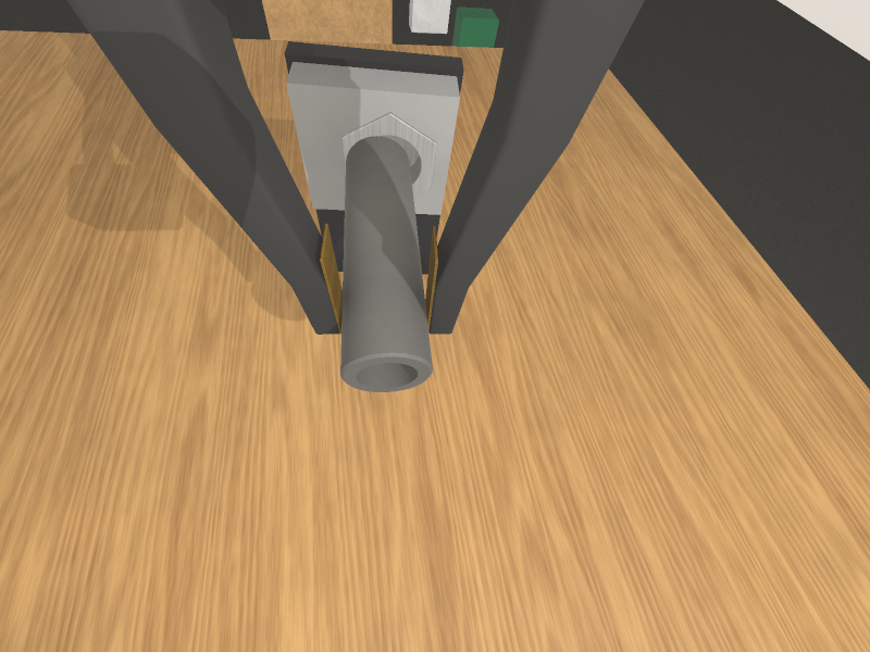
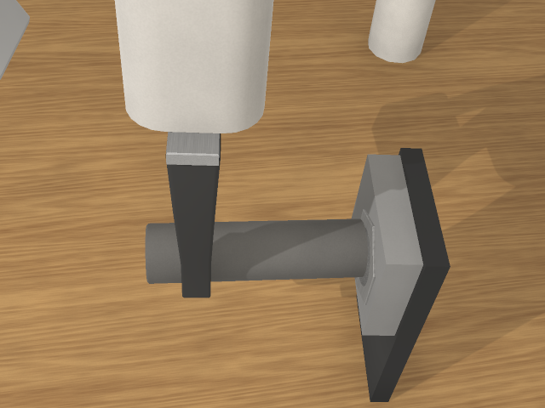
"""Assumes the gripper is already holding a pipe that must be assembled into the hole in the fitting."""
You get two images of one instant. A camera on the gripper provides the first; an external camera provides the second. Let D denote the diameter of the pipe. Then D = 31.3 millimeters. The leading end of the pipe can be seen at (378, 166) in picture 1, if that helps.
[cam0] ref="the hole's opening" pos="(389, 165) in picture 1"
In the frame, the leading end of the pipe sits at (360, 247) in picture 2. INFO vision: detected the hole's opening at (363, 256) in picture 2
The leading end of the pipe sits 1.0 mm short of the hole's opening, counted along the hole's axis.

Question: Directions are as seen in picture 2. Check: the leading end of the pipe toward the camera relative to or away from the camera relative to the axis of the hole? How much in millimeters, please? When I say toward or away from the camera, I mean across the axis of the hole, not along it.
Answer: Away, 3.5 mm
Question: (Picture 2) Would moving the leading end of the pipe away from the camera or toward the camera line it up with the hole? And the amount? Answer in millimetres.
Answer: Toward, 3.5 mm
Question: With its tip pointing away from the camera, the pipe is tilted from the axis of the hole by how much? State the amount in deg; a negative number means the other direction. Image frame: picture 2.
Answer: 2
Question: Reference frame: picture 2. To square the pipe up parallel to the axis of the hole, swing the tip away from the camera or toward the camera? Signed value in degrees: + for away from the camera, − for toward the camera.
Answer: -2
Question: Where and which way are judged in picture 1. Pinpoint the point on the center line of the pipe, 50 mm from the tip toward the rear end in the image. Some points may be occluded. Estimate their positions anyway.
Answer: (381, 240)
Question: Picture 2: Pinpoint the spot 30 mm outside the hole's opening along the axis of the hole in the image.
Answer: (307, 255)
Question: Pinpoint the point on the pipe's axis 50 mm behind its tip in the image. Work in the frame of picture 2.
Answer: (267, 250)
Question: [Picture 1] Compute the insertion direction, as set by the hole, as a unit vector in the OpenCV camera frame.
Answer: [-0.04, -0.86, 0.51]
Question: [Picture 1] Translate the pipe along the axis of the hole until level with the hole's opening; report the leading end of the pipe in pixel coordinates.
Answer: (378, 164)
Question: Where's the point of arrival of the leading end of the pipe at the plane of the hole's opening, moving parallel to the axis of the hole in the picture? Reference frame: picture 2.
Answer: (362, 247)
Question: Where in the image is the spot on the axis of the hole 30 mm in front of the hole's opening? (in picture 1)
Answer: (389, 207)
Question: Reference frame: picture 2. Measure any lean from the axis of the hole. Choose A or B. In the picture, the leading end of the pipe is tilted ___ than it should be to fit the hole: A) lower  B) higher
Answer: B
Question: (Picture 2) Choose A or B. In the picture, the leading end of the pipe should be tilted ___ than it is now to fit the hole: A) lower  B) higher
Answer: A
